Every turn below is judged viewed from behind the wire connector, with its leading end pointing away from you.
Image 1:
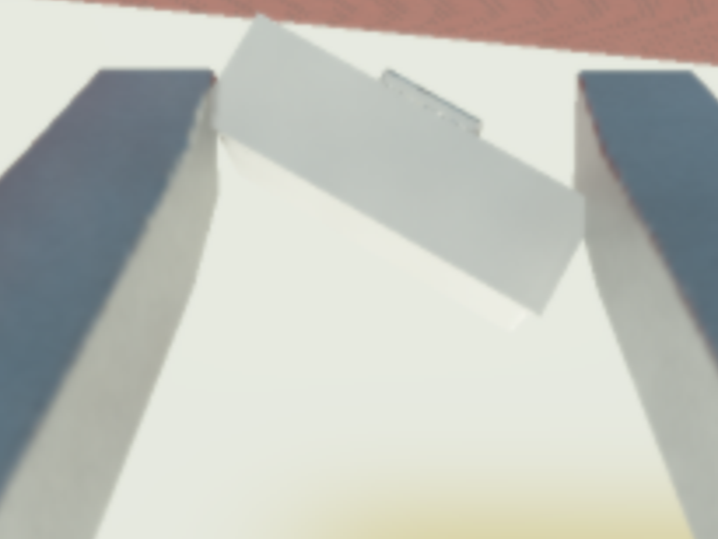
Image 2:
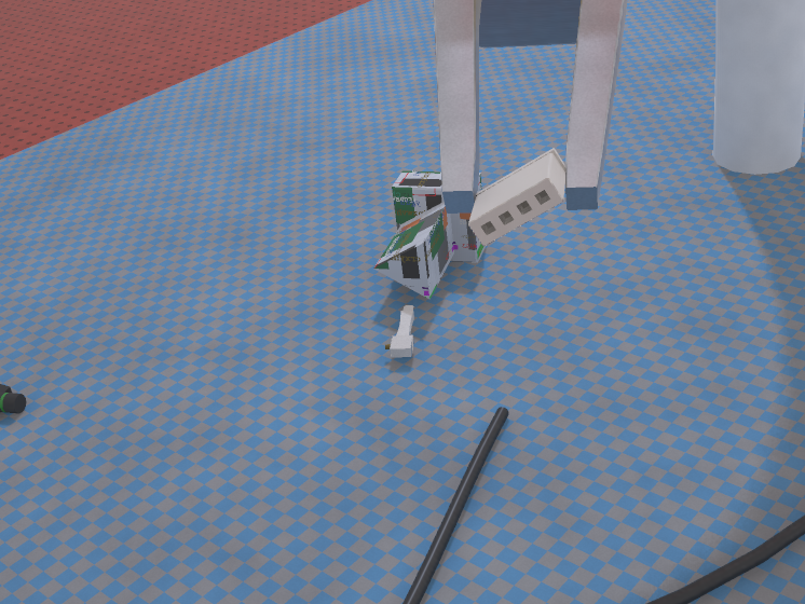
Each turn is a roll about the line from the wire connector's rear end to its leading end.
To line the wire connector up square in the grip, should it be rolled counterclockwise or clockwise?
counterclockwise

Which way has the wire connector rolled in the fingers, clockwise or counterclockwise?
clockwise

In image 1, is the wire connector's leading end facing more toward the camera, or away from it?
away

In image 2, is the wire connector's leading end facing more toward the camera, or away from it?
toward
